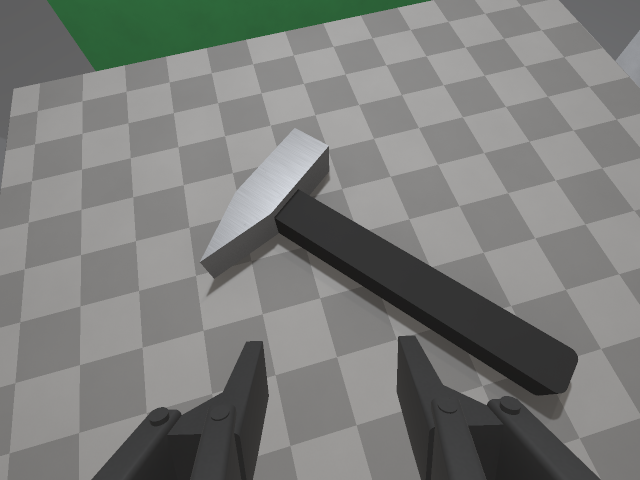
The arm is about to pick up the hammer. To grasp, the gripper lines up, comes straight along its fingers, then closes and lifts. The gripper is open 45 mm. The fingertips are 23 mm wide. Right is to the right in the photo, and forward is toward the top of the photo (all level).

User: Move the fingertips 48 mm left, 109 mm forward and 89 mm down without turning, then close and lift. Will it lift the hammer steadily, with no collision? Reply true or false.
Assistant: false
